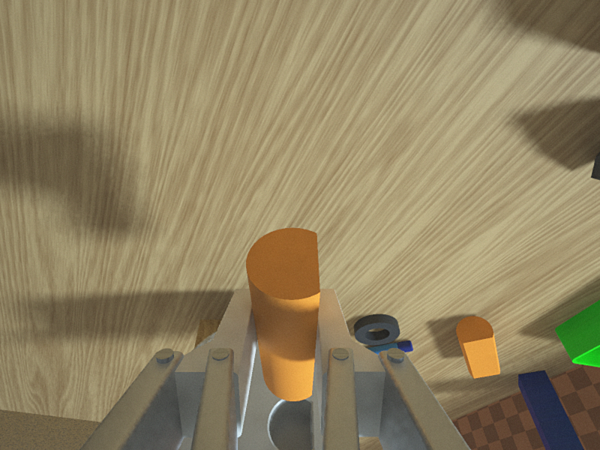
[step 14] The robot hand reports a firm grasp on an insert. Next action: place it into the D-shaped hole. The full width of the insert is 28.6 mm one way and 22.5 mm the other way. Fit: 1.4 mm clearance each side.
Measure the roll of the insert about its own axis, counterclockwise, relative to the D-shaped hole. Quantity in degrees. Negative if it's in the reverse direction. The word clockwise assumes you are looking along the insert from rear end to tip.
0

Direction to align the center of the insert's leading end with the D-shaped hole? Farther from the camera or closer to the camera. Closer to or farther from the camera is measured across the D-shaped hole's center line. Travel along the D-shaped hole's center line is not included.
Closer

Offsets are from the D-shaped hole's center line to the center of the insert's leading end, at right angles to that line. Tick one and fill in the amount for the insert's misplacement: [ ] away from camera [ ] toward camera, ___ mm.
Away from camera, 3.9 mm
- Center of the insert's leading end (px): (293, 369)
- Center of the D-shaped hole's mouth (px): (295, 424)
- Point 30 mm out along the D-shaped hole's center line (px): (295, 406)
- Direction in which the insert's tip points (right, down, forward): [-0.01, 0.71, 0.71]
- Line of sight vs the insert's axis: 23 degrees
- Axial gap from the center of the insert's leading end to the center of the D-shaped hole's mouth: 67.7 mm
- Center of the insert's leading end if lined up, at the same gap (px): (296, 377)
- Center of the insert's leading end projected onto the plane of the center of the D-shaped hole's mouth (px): (293, 417)
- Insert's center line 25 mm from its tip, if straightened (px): (293, 343)
